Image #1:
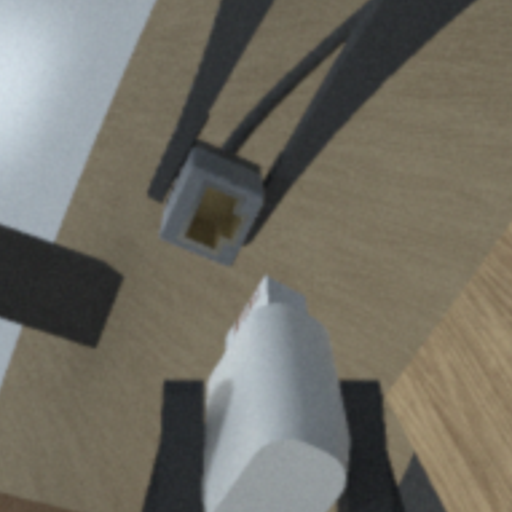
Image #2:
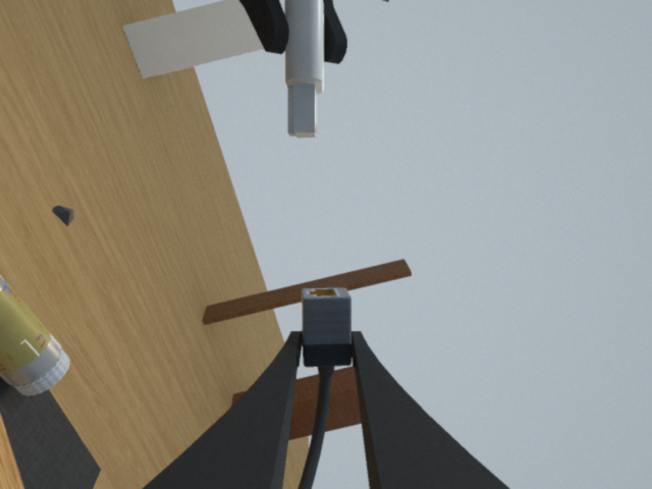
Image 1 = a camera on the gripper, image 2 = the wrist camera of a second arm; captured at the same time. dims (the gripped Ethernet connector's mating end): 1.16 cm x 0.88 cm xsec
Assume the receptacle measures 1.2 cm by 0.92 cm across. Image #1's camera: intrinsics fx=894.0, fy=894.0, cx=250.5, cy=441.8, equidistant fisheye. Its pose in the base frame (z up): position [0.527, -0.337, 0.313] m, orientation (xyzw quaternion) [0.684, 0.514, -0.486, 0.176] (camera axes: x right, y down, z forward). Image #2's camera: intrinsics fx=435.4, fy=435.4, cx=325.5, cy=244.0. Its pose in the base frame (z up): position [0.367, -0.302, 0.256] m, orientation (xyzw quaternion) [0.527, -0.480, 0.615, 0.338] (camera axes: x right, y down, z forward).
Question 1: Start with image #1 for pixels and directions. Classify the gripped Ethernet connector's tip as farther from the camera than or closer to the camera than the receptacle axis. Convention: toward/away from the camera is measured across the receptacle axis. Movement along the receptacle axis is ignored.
closer
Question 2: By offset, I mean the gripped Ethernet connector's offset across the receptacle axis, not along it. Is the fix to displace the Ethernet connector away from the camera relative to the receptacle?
Yes
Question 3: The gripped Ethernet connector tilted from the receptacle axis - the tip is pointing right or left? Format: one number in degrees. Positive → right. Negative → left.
0
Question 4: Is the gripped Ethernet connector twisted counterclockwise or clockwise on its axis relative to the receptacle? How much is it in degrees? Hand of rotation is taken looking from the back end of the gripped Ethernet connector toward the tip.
5° clockwise
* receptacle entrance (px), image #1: (211, 218)
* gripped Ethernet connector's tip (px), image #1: (265, 316)
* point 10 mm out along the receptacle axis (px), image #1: (210, 235)
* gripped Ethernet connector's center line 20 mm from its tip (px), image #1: (269, 383)
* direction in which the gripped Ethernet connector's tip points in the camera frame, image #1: [-0.01, -0.55, 0.83]
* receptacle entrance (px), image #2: (325, 292)
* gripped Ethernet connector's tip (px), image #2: (305, 135)
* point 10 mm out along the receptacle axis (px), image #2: (325, 264)
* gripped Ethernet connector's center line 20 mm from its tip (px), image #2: (305, 72)
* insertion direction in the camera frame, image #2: [0.01, 1.00, 0.10]
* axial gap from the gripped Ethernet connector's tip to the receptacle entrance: 53.9 mm
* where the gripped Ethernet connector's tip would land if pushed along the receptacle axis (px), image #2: (307, 297)
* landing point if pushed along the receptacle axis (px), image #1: (256, 202)
